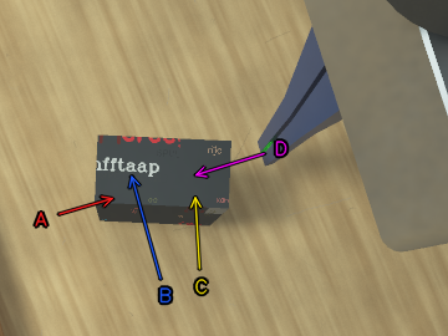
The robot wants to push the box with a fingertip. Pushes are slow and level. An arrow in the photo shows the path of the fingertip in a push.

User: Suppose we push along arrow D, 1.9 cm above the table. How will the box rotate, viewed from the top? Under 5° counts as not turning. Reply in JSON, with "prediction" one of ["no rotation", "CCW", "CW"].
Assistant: {"prediction": "no rotation"}
